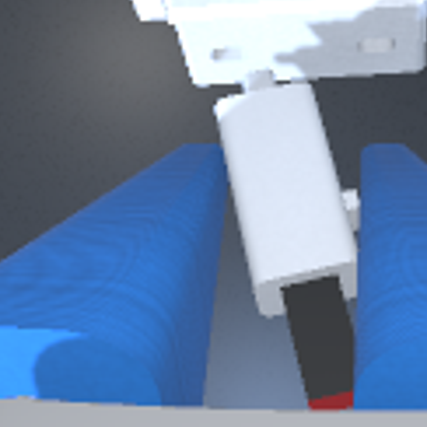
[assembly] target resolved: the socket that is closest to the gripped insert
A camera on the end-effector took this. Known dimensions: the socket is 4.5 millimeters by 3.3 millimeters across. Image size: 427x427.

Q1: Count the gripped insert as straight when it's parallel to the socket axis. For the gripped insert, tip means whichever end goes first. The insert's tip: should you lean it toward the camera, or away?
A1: toward

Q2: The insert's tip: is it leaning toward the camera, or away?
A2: away

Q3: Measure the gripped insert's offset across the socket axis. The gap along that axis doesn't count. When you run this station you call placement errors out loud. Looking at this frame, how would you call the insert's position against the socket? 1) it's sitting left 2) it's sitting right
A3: 2

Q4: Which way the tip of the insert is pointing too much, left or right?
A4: It points too much to the left.

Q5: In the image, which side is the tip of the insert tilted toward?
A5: Left

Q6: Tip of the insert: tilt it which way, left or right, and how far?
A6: 9° to the right
